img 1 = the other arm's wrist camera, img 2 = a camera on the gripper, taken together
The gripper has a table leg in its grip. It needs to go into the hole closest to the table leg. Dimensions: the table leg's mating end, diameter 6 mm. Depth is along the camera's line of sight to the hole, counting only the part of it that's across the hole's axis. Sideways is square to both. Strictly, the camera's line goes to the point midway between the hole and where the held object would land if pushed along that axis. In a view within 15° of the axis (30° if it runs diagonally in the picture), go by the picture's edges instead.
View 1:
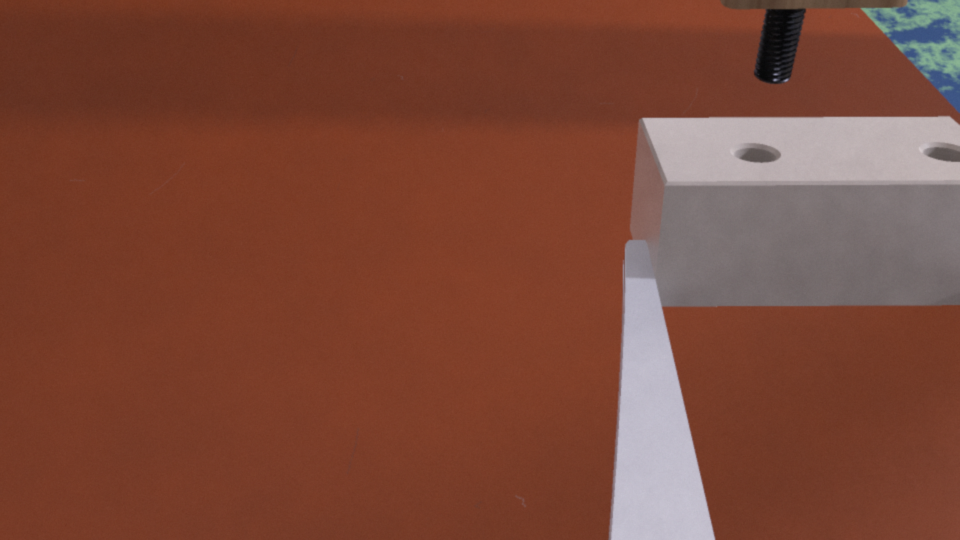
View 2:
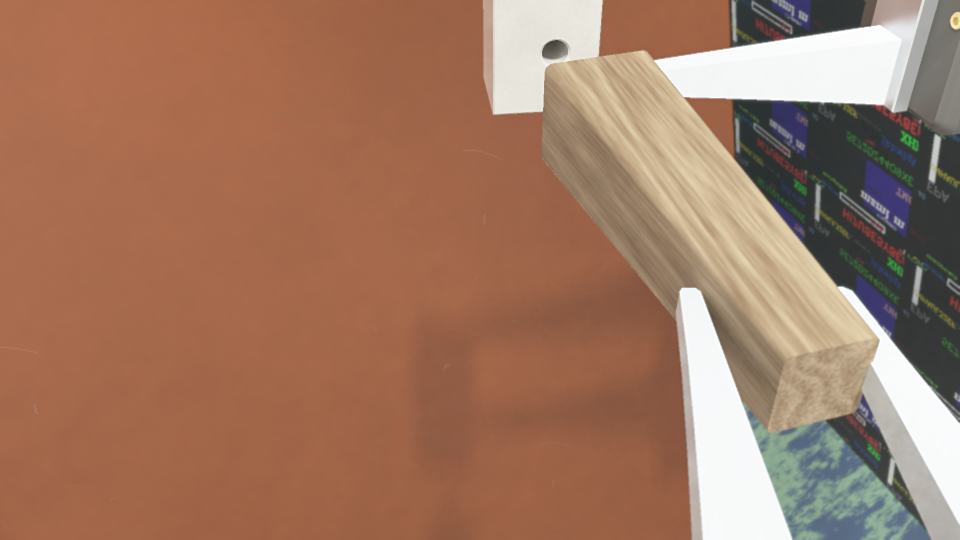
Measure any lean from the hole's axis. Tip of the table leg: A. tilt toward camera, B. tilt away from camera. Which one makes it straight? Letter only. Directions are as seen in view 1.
A
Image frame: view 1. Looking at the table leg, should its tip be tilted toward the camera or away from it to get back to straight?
toward
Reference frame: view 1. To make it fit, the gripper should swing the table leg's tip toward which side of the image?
Right
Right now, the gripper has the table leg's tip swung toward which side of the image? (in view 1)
Left
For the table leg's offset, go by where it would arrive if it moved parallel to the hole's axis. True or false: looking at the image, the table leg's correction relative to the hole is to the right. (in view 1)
False
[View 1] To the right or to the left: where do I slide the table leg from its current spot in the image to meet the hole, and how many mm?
To the left, 0.8 mm
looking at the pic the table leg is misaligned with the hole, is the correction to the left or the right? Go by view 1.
to the left
